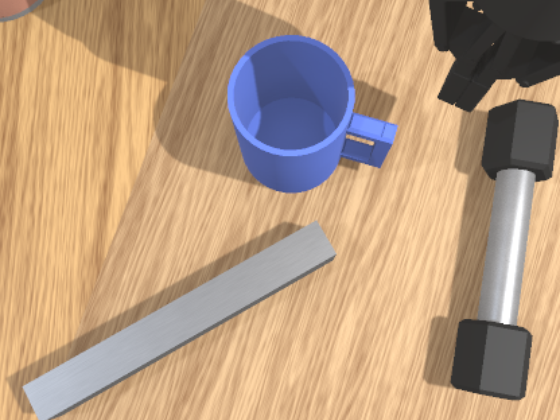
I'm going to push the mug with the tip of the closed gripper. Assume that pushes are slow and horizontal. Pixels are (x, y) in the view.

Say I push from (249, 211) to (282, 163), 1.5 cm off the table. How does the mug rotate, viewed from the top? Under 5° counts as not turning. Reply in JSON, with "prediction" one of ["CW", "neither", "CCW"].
{"prediction": "neither"}
